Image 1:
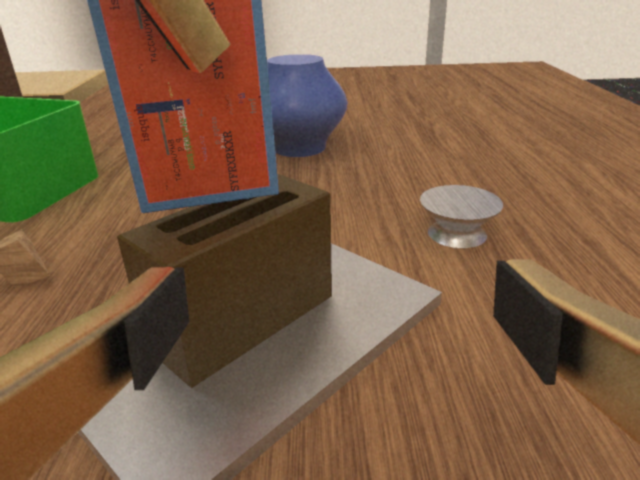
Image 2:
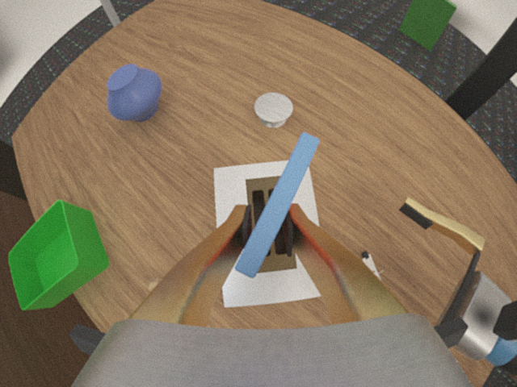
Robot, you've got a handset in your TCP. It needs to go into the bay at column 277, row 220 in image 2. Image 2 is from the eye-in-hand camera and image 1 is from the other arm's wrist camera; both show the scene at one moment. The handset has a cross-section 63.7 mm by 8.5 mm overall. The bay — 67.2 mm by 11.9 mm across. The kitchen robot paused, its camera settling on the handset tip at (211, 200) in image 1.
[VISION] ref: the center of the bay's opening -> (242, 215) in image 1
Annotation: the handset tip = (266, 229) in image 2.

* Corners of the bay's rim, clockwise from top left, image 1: (174, 237), (285, 189), (301, 195), (189, 246)
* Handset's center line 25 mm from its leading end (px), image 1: (203, 150)
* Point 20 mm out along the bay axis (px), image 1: (237, 175)
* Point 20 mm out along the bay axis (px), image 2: (279, 217)
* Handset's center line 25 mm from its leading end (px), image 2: (268, 226)
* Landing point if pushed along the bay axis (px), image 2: (266, 230)
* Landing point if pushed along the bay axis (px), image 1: (213, 213)
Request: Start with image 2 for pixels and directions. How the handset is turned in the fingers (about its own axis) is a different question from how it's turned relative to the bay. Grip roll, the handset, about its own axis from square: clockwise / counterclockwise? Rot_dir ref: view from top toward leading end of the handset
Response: Clockwise
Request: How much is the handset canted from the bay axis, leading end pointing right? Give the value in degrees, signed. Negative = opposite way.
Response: -1.4
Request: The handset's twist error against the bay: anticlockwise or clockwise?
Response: The twist error is clockwise.
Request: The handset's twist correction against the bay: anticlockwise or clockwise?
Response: The twist correction is anticlockwise.
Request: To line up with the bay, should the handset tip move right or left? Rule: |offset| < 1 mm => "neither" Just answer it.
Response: Right
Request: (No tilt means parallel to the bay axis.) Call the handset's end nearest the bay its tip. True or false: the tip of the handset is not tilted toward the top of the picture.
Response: False
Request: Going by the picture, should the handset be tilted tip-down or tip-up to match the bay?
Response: tip-down
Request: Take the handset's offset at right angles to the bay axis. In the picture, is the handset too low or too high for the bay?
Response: It's too low in the picture.
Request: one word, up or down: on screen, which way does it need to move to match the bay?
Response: up
